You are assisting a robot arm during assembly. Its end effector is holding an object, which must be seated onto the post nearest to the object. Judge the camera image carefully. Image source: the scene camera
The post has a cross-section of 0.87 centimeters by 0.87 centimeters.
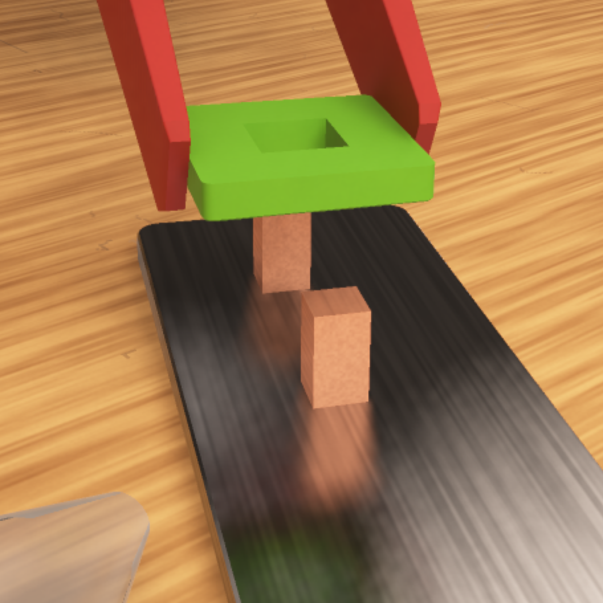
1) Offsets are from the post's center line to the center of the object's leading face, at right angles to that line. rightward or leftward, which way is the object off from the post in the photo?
leftward
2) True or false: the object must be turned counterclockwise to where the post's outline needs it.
False
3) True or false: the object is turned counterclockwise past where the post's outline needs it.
True
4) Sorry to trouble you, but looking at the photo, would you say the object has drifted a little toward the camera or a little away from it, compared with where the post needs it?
toward
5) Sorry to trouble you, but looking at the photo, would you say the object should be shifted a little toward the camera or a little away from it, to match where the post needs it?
away
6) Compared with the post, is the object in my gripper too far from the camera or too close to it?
It's too close to the camera.
